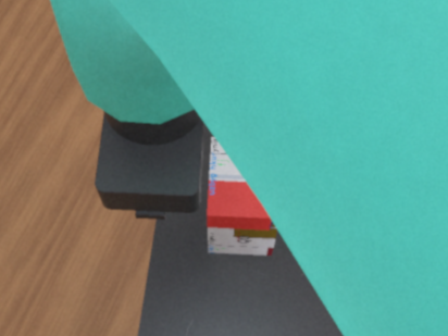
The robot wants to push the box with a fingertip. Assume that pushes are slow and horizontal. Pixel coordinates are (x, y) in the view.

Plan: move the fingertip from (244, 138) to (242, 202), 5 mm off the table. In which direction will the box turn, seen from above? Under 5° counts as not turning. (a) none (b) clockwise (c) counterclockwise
a
